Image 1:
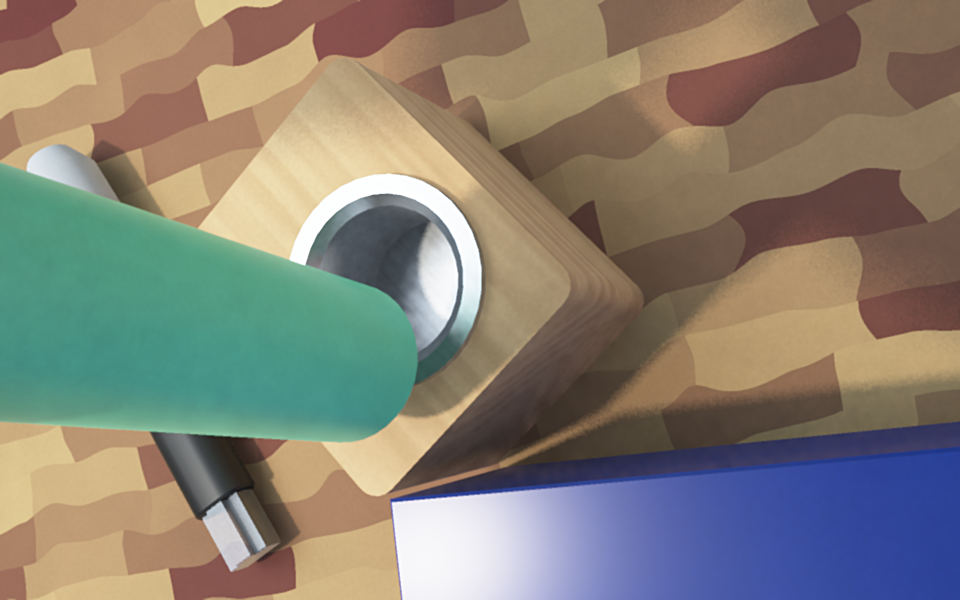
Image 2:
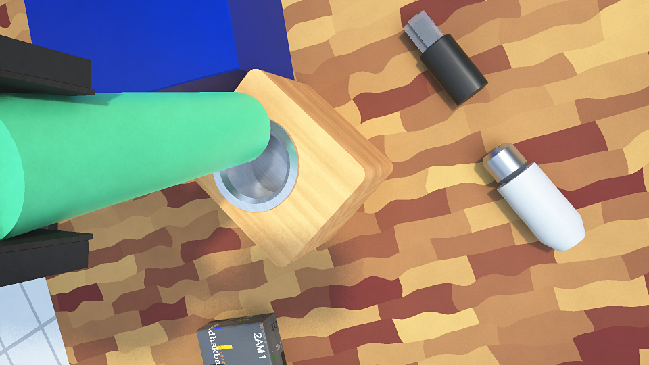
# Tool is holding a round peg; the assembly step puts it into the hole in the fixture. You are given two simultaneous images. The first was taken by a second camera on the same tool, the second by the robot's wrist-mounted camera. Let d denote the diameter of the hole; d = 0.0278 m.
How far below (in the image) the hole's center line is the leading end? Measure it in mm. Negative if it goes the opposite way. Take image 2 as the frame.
-14

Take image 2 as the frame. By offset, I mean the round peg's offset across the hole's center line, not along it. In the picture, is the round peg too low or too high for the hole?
It's too high in the picture.
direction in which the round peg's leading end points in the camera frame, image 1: [0.40, 0.15, 0.90]

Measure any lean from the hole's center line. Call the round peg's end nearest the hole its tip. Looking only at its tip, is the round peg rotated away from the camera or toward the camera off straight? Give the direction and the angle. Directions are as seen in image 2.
Away from the camera, 2°
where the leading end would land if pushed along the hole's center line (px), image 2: [252, 128]
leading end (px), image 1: [346, 362]
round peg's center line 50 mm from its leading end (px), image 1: [137, 321]
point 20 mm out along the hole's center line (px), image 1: [323, 274]
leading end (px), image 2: [237, 128]
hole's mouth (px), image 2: [253, 164]
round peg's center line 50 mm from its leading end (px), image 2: [154, 141]
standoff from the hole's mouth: 12 mm
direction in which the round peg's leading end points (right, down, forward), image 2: [0.29, -0.18, 0.94]

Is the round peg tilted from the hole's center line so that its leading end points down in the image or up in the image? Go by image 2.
up

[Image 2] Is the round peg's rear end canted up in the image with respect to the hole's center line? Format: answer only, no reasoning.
no
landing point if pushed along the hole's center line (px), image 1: [378, 362]
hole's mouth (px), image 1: [380, 282]

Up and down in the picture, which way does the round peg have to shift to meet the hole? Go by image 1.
Up

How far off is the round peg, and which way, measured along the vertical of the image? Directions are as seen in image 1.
14 mm toward the bottom
